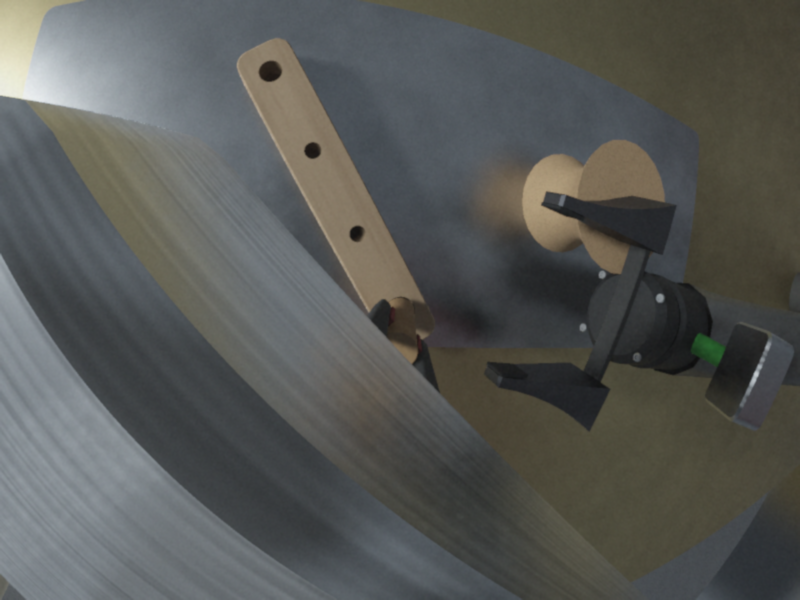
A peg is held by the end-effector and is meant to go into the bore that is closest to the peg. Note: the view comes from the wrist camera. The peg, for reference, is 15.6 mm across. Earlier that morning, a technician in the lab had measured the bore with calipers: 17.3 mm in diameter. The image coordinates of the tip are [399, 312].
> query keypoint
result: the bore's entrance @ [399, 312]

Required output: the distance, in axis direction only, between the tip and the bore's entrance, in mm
4
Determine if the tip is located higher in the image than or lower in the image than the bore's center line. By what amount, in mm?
1 mm higher
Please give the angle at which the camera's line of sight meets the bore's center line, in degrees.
21
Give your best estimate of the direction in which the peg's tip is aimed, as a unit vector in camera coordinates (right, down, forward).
[0.01, -0.25, 0.97]
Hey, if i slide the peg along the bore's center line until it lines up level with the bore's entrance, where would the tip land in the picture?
[398, 310]
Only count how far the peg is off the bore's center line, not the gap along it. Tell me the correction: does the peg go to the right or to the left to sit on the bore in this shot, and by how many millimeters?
To the right, 1 millimeter
